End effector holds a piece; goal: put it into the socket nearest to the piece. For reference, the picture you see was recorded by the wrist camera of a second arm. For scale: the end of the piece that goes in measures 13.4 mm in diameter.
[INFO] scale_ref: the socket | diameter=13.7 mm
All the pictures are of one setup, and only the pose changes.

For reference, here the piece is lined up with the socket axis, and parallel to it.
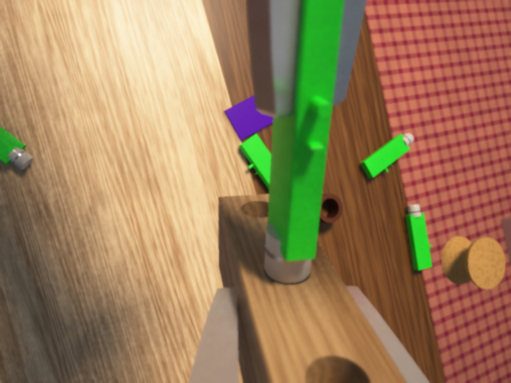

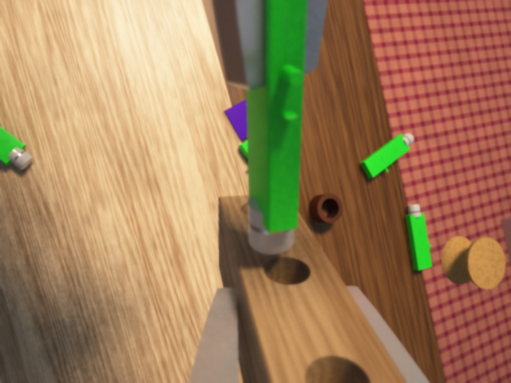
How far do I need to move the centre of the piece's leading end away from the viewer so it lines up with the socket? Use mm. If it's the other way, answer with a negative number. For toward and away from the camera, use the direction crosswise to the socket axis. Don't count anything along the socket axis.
-4
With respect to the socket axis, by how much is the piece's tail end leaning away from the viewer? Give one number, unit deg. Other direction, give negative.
-4

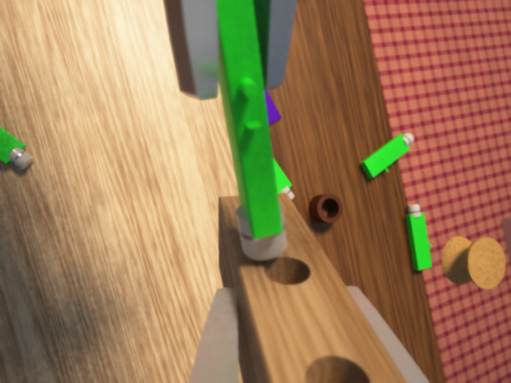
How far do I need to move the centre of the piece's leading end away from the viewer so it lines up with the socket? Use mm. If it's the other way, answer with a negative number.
-6
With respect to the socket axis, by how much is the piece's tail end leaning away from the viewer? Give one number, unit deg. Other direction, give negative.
-2

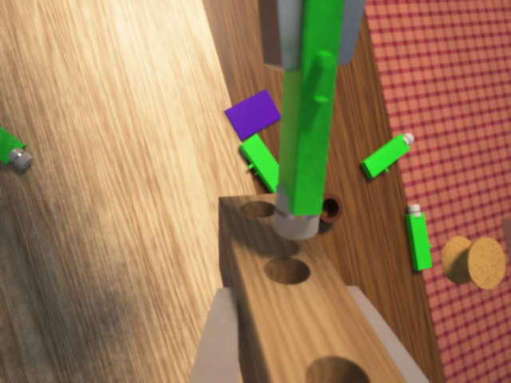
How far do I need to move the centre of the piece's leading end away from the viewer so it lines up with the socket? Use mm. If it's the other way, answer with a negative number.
-9
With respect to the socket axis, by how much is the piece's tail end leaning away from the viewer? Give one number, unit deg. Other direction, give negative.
-1
